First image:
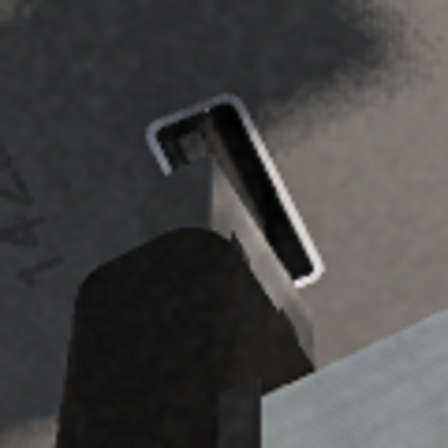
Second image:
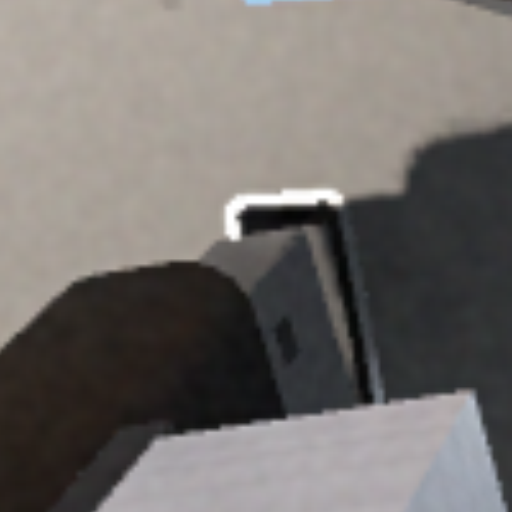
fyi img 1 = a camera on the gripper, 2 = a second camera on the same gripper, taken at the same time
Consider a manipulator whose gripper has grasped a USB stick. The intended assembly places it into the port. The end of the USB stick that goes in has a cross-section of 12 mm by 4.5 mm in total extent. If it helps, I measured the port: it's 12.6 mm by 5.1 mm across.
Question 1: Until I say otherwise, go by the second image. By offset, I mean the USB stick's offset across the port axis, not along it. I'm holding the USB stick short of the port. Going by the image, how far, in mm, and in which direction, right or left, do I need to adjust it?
1 mm, left
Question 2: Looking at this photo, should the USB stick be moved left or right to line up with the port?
It should be moved left.
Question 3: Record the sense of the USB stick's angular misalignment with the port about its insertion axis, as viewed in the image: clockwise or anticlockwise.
anticlockwise
